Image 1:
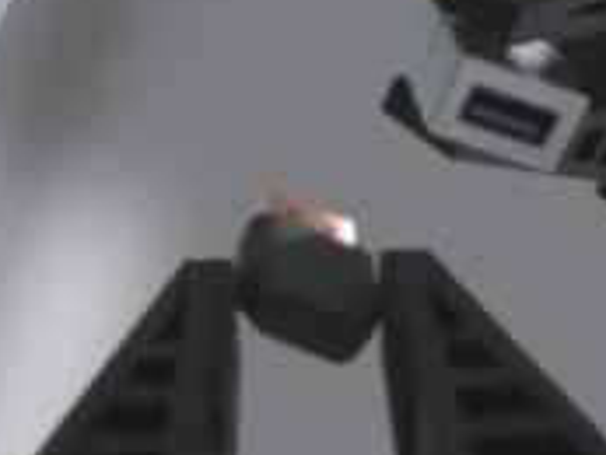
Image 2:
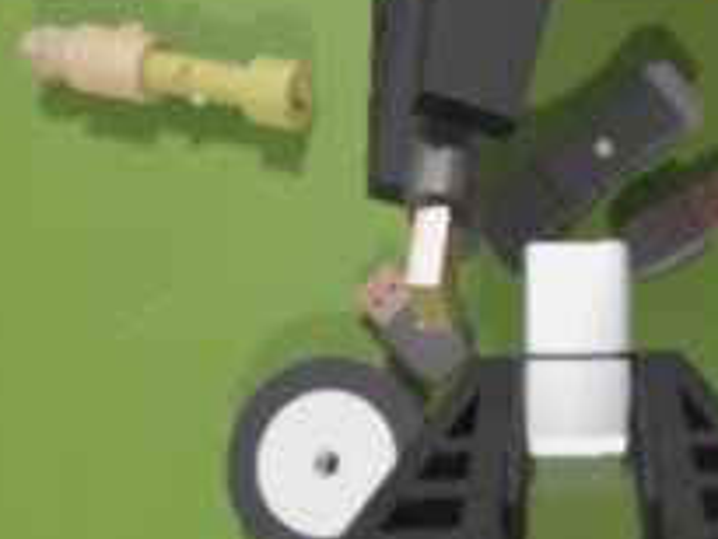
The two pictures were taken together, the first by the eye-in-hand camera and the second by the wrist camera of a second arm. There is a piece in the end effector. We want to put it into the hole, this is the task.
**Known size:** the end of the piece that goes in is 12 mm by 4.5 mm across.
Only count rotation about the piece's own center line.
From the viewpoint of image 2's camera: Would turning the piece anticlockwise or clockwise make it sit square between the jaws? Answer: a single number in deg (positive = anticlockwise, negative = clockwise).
-27

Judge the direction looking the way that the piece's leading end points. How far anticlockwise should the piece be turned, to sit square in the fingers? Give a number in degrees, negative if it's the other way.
27

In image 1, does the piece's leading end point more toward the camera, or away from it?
away

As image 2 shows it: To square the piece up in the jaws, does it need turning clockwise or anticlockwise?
clockwise
